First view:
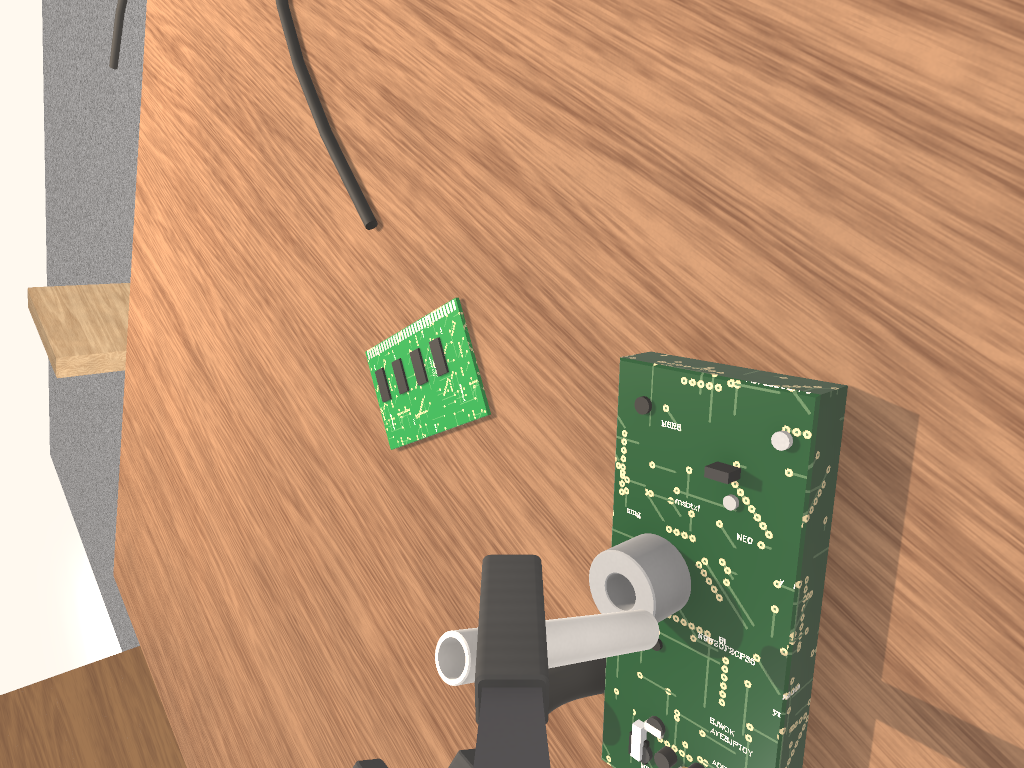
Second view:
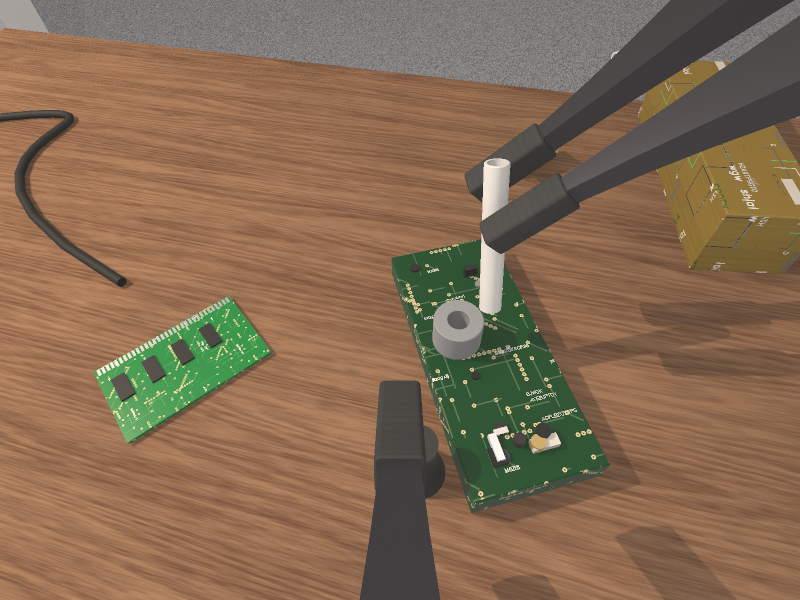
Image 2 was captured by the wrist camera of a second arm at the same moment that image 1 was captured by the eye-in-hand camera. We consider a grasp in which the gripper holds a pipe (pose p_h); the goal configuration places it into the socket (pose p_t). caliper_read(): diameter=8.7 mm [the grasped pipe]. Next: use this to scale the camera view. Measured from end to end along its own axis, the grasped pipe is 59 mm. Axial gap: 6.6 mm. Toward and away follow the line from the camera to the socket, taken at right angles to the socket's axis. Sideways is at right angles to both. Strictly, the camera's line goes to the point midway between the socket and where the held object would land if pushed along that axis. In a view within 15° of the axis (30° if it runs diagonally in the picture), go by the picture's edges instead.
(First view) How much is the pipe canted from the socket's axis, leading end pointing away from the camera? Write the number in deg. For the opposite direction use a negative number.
15
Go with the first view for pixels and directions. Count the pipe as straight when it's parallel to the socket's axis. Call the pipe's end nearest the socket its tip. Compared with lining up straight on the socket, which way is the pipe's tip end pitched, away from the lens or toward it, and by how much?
Away from the lens, 15°
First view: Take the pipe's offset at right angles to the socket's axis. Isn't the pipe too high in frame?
No
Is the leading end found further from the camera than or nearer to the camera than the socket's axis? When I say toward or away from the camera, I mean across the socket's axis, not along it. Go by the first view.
nearer
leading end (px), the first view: [642, 629]
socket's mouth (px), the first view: [620, 592]
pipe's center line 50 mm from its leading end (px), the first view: [490, 652]
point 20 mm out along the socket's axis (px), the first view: [563, 621]
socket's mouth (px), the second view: [458, 319]
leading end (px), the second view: [490, 307]
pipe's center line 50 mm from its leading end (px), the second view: [495, 189]
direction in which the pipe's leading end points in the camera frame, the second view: [0.07, 0.82, 0.57]
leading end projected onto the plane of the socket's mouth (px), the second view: [488, 316]
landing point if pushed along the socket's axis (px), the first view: [660, 619]
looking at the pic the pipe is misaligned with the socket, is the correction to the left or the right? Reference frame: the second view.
to the left
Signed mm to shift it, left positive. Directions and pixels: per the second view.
11.5 mm
